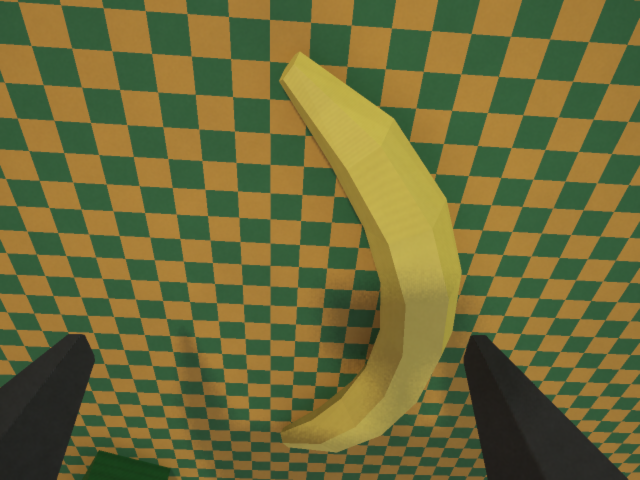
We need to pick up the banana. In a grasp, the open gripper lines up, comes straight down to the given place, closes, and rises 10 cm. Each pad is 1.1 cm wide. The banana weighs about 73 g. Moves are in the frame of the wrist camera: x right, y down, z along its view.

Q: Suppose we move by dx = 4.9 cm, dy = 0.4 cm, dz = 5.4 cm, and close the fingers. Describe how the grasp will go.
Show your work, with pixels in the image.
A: Open fingertips: [288, 324] and [549, 325]
Their height above the table: 0.9 cm
Way in: clear.
The fingers overlap it by 1.5 cm from their tips.
Width at the pads: 2.8 cm
Once gripped, the pads press on it about 5° from head-on.
Weight: about 73 g
Center of mass: [384, 327], 1.2 cm horizontally from the middle of where it's gripped
The pads can hold that.
Answer: It's held firmly, and lifts cleanly.
